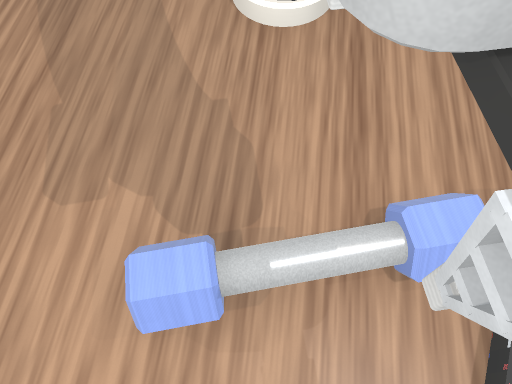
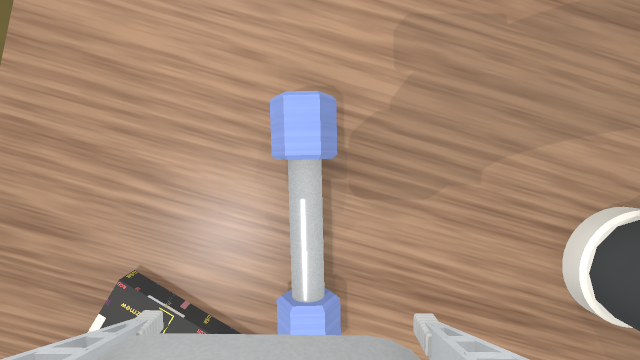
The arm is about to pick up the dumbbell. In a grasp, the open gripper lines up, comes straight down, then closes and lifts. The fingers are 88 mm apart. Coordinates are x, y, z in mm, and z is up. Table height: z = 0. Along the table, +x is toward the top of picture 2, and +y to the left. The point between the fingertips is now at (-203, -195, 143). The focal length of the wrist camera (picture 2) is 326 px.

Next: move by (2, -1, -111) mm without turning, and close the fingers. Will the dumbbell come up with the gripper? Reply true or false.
false

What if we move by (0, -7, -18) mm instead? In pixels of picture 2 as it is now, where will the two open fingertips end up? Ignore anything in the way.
(202, 297) and (418, 300)
